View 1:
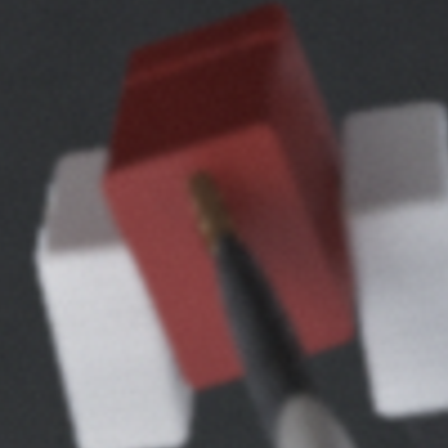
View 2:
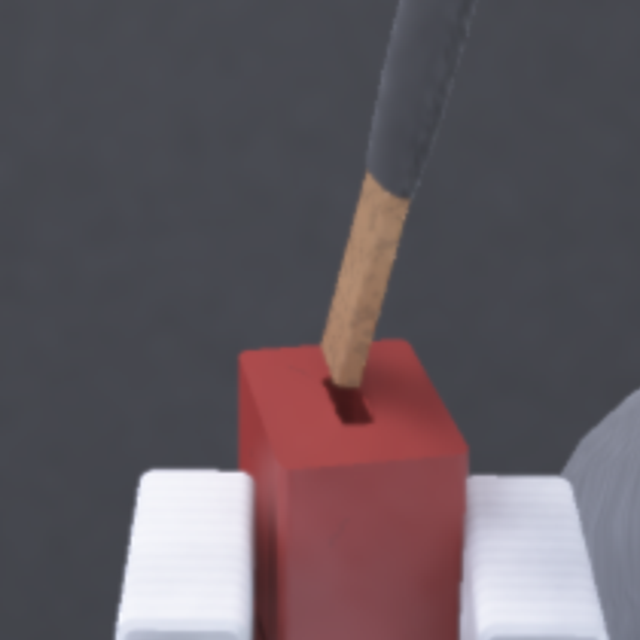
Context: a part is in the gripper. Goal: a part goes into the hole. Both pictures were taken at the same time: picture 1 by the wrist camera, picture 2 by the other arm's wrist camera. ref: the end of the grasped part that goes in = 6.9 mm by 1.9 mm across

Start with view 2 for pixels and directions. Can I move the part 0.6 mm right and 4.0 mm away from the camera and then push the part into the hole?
No. That move goes the wrong way. Swing the part's rear end 13° left and 3° toward the camera, pivoting on its tip. Turn it 3° counterclockwise, as seen from its rear end. Shift the part 0.6 mm right and 4.0 mm toward the camera. Then slide it straight in.
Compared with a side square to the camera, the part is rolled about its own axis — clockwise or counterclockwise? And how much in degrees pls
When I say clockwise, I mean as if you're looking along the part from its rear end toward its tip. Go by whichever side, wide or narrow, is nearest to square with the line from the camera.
Counterclockwise, 15°
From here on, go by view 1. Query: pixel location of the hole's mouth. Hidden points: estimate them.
(228, 259)
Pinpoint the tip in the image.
(210, 213)
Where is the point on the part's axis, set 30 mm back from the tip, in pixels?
(288, 395)
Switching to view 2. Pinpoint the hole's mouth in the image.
(348, 399)
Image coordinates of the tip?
(339, 366)
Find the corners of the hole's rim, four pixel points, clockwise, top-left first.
(322, 377), (352, 375), (375, 422), (343, 425)
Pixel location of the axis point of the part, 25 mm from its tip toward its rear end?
(427, 37)
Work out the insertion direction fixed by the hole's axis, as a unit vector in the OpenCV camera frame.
[-0.02, 0.96, 0.29]
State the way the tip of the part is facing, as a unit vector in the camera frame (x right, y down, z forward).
[-0.24, 0.94, 0.22]
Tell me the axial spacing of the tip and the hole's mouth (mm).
0.6 mm
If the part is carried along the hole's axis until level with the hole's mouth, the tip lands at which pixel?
(339, 373)
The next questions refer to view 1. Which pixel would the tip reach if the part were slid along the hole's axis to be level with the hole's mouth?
(211, 209)
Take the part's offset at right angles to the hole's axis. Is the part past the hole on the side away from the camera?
No
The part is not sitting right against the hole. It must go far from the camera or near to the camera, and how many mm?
Far from the camera, by 3.7 mm.
